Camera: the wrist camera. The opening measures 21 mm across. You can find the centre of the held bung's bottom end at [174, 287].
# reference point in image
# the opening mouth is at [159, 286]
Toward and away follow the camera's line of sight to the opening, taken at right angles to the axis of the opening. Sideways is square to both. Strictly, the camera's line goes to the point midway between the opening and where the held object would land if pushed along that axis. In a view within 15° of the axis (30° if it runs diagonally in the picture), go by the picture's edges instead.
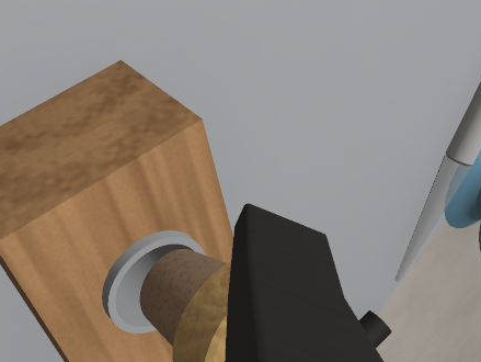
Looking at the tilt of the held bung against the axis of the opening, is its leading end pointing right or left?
Left
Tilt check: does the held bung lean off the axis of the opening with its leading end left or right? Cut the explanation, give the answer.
Left
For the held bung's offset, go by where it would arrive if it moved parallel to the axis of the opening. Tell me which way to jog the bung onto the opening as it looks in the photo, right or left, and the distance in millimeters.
Left, 2.0 millimeters
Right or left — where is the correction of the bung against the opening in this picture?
Left
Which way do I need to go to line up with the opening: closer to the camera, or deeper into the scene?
Deeper into the scene.
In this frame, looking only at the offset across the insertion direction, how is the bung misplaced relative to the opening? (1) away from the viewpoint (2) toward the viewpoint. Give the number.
2
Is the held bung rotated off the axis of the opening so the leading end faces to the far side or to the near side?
Far side
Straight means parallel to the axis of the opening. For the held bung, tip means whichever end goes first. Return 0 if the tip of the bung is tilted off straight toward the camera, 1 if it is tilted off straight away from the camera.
1
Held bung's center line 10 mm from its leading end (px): [204, 307]
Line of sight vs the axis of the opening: 49 deg
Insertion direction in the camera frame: [-0.59, -0.54, 0.60]
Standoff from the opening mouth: 4.0 mm
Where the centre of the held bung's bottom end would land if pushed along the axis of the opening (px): [163, 276]
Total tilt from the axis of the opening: 10 deg
